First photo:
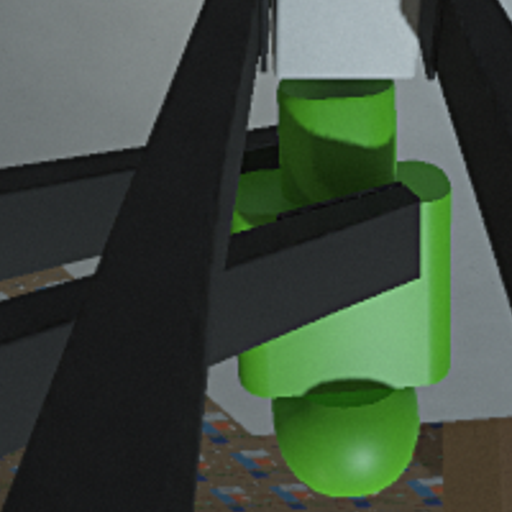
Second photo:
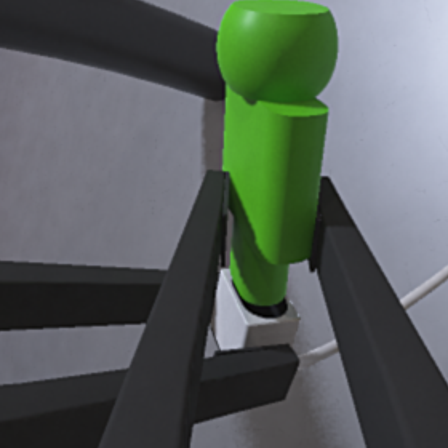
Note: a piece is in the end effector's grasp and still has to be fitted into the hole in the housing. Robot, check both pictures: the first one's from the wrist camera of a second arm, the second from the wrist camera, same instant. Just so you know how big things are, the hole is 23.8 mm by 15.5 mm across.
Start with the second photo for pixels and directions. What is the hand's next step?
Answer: Swing the piece's tail end 7 deg right, pivoting on its tip. Move the piece 0.13 cm right and 0.16 cm away from the camera. Then slide it straight in.
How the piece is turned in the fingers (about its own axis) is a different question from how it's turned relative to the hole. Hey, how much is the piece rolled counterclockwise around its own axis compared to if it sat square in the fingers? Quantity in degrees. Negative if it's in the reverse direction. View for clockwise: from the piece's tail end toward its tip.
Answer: +18
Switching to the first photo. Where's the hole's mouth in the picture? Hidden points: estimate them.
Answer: [339, 55]
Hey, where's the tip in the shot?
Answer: [335, 81]
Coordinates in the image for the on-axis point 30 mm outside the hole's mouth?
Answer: [332, 183]
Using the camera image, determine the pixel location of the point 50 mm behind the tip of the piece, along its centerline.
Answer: [341, 303]
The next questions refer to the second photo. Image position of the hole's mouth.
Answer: [259, 292]
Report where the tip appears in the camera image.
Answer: [257, 282]
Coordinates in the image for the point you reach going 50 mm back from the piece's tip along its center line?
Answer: [269, 137]
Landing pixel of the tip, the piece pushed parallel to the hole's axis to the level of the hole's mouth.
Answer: [254, 294]
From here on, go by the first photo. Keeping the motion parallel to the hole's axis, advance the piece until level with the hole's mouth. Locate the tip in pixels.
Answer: [337, 60]
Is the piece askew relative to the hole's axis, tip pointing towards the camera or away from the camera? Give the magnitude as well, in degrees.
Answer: away, 5 deg
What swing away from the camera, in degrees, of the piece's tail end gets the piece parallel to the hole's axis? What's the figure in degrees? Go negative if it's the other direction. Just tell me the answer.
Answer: +5
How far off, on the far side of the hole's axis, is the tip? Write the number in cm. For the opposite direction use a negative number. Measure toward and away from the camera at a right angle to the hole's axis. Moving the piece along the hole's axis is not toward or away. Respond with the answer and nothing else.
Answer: -0.20
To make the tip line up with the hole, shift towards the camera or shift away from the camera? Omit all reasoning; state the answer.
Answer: away
